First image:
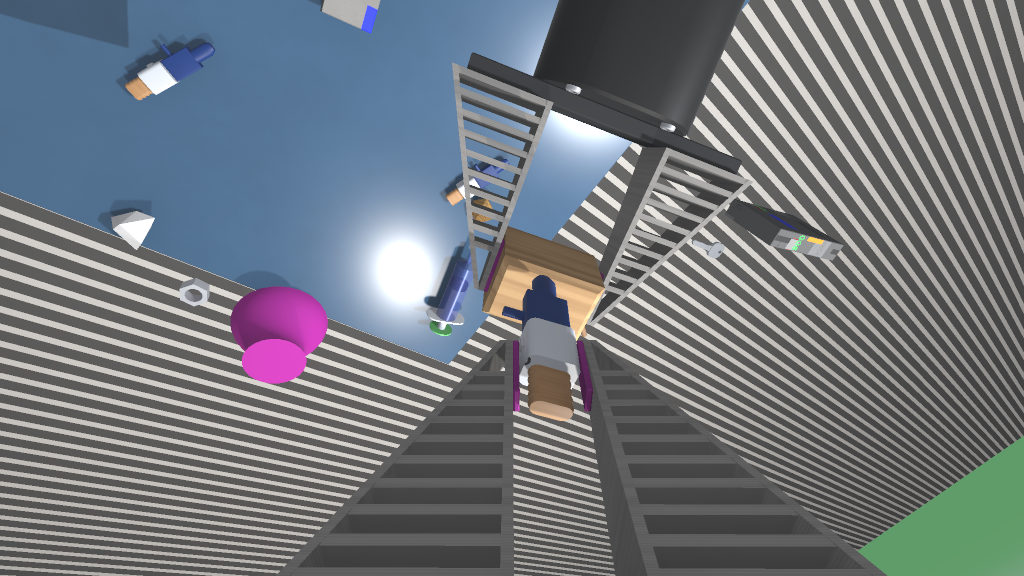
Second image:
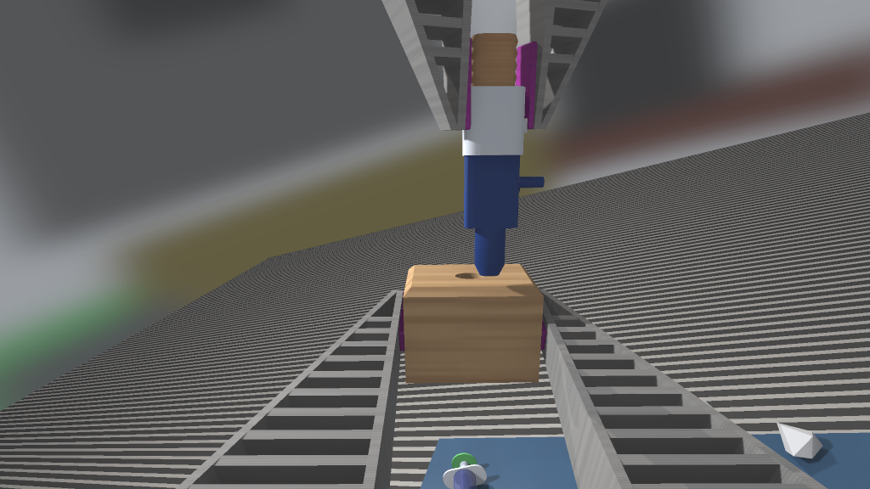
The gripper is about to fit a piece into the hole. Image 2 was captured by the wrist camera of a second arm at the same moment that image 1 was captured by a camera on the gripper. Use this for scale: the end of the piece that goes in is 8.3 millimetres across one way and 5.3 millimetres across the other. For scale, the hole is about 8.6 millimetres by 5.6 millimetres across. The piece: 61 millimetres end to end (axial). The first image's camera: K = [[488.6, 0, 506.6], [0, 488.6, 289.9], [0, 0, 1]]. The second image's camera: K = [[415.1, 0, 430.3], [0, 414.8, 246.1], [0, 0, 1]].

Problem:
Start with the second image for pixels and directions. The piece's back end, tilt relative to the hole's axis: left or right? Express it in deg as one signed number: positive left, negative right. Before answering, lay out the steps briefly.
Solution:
Tip at (489, 274)
50 mm back along its center line: (493, 82)
If it were straight, that would be at (493, 80)
The difference has a component of 0.2 px left
At about 4.08 px/mm, that's 0.2 / 4.08 = 0.0 mm
Its back end leans asin(0.0 / 50) = 0° that way
So: 0

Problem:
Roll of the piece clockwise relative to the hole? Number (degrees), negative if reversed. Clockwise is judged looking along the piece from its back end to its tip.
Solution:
-2

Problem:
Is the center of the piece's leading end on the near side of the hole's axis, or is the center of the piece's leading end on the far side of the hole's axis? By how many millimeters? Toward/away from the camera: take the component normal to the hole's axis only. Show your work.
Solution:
The second image: tip at (489, 274), hole at (469, 275)
The first image: tip at (543, 279), hole at (544, 300)
Let g be the gap along the axis, d the offset away from the second image's camera, and s the offset to the right in the second image
s ≈ 5.7 mm
In the second image it looks 0.4 mm out along the axis: 0.95 g + 0.32 d - 0.01 s = 0.4
In the first image it looks 0.5 mm across the axis (right is positive): -0.56 d - 0.83 s = 0.5
Solving: g = 3.6 mm, d = -9.3 mm
So: Near side, 9.3 mm

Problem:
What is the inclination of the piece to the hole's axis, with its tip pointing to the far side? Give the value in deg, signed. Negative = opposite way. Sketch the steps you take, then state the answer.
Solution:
Tip at (489, 274)
50 mm back along its center line: (493, 82)
If it were straight, that would be at (493, 80)
The difference has a component of 1.5 px to the far side
At about 0.52 px/mm, that's 1.5 / 0.52 = 2.9 mm
Its back end leans asin(2.9 / 50) = 3° that way, so its tip points to the near side
So: -3

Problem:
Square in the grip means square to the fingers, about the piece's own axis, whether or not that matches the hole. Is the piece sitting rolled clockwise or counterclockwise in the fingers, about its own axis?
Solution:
Clockwise
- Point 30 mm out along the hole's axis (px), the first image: (550, 350)
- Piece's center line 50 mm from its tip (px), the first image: (549, 379)
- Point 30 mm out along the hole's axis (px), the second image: (470, 175)
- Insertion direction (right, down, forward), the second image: [0.01, 0.97, 0.26]
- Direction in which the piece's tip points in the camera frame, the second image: [0.01, 0.98, 0.20]
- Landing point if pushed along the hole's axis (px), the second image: (489, 287)
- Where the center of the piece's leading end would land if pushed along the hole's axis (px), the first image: (543, 274)
